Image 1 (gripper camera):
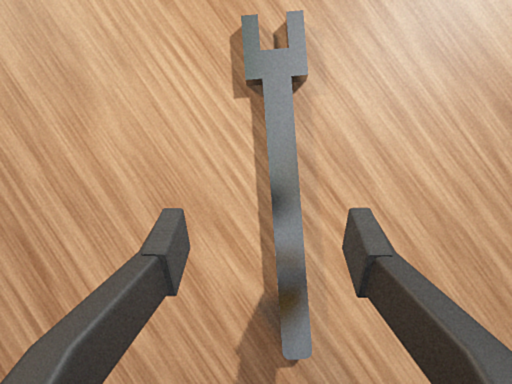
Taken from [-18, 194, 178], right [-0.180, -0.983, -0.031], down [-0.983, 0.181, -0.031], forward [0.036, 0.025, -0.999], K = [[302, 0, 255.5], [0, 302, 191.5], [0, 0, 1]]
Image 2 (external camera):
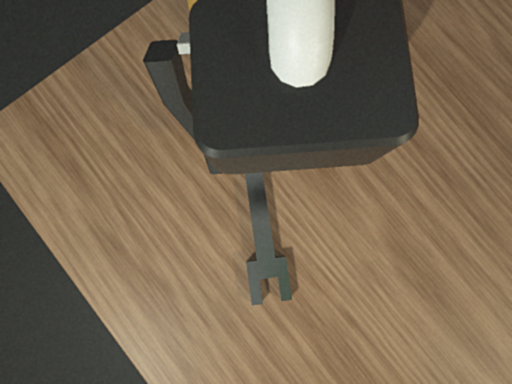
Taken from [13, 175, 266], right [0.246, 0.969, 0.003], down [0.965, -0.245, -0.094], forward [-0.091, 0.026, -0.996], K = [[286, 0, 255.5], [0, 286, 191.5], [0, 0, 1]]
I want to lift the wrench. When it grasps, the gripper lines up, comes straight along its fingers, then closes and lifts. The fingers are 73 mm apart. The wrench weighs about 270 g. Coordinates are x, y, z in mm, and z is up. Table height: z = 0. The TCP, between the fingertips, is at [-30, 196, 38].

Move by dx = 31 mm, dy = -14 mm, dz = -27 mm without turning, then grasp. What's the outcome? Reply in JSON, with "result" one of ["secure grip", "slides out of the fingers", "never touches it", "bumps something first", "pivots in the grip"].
{"result": "secure grip"}

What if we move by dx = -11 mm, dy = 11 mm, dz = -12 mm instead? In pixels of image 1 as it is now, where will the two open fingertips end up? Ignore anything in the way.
[175, 251] and [320, 252]

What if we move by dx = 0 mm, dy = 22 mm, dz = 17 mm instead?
[124, 242] and [301, 242]

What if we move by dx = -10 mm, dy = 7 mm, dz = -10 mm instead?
[182, 248] and [328, 249]

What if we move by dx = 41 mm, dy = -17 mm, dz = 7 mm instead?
[203, 132] and [368, 131]

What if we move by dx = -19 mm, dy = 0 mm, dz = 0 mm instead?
[194, 269] and [352, 270]
